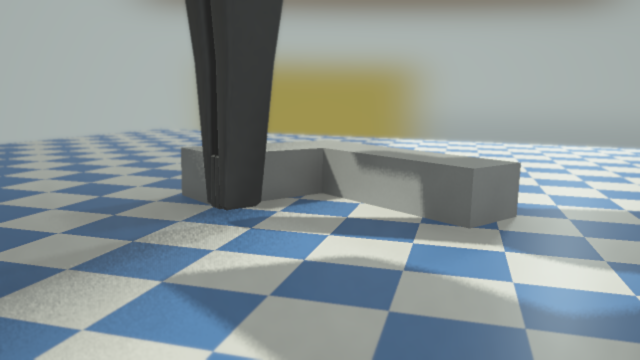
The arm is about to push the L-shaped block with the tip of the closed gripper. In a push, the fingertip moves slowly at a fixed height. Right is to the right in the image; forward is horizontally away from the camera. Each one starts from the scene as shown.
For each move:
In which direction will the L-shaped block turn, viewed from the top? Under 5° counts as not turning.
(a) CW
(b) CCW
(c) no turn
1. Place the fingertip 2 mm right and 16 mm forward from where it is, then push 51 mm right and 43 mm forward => c
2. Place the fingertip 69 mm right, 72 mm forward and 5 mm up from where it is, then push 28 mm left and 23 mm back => c
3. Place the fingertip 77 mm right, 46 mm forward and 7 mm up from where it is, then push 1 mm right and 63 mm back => a
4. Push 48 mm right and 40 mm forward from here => b
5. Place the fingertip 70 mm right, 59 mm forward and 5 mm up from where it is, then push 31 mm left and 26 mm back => a
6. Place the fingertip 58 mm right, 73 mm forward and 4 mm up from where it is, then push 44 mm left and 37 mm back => b
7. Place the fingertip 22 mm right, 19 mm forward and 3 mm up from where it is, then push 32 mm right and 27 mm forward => b
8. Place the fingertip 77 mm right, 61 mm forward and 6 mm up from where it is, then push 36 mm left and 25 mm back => a
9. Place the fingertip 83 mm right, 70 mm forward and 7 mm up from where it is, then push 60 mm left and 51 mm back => a
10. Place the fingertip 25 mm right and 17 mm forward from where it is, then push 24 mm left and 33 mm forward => a
